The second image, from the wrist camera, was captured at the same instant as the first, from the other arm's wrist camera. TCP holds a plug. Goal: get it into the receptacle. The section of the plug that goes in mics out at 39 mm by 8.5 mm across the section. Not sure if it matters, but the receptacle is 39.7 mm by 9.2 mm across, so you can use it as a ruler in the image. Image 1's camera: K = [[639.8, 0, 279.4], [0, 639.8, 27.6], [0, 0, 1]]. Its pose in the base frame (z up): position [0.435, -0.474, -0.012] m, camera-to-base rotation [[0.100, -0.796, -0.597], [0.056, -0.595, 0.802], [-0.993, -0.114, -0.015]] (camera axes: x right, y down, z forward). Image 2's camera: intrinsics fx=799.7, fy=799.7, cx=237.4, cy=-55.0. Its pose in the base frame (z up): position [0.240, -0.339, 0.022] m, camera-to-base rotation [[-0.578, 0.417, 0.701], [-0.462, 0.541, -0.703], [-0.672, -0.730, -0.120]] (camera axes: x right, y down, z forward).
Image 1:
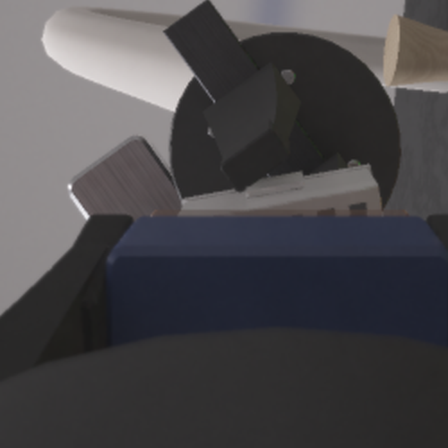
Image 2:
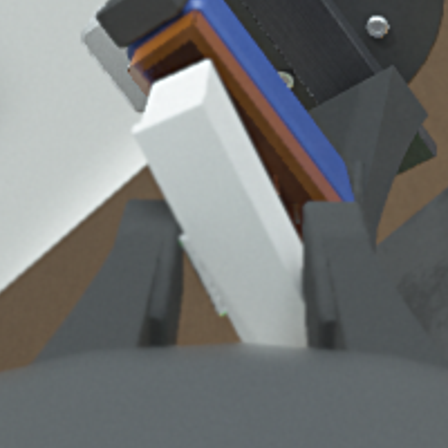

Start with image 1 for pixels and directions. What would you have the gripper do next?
Roll the plug 10° anticlockwise, as seen from its tail end. Then push it straight in.
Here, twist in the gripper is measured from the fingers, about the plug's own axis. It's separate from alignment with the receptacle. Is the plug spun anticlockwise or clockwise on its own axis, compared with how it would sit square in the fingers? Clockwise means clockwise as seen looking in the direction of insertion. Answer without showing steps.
anticlockwise
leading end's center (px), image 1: [279, 226]
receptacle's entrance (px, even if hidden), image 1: [279, 247]
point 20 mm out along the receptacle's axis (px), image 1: [279, 213]
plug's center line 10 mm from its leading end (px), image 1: [279, 211]
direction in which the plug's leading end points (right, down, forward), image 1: [0.00, 0.00, -1.00]
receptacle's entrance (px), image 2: [242, 155]
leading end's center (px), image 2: [241, 190]
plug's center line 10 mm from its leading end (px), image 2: [241, 228]
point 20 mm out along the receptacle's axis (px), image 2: [241, 223]
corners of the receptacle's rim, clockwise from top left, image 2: [142, 72], [190, 38], [339, 234], [292, 264]
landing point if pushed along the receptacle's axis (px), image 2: [242, 155]
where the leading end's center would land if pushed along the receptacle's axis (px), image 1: [279, 246]
